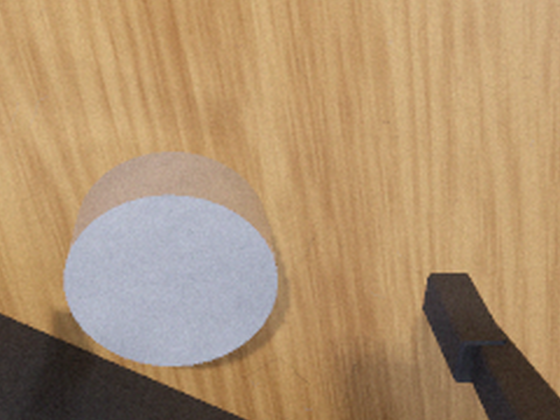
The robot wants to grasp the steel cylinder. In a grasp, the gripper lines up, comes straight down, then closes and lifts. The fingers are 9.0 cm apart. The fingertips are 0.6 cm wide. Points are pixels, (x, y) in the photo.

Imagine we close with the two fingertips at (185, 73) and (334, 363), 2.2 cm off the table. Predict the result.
The fingers miss it, and close on air.
